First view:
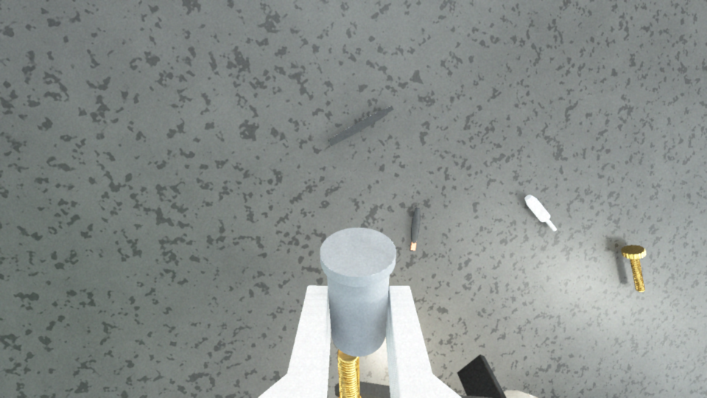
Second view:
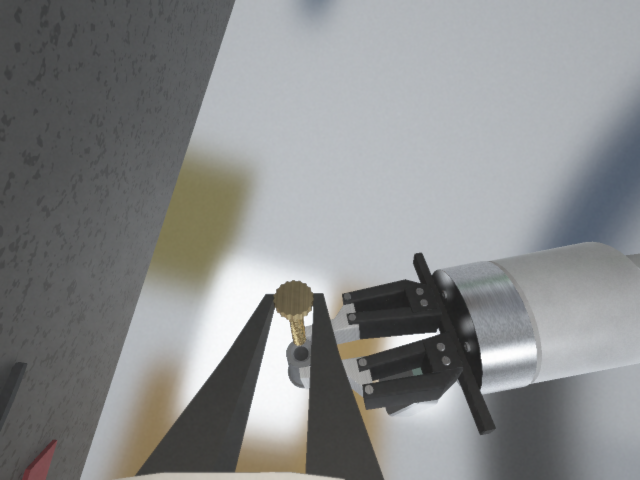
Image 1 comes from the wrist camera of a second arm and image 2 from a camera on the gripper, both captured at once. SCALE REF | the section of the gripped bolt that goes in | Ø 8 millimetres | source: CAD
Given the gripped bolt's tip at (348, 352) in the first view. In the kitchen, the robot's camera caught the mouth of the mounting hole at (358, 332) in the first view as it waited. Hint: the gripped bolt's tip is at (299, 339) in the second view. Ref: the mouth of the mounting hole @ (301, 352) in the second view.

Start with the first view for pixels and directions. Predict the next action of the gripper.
Move the gripped bolt 4 mm right. Then push it straight in.
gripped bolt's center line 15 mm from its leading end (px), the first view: (349, 376)
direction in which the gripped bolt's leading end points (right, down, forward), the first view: [-0.01, -0.86, -0.51]
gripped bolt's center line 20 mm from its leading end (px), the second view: (297, 324)
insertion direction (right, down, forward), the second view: [0.02, 0.61, 0.79]
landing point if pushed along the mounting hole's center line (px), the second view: (300, 346)
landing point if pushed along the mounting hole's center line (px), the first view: (347, 332)
